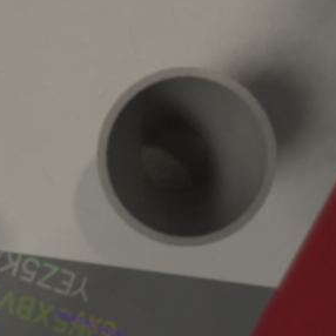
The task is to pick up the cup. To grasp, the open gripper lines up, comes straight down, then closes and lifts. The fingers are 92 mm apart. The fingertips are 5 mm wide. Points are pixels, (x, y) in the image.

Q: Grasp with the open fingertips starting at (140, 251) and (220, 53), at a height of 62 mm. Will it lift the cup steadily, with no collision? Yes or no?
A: Yes
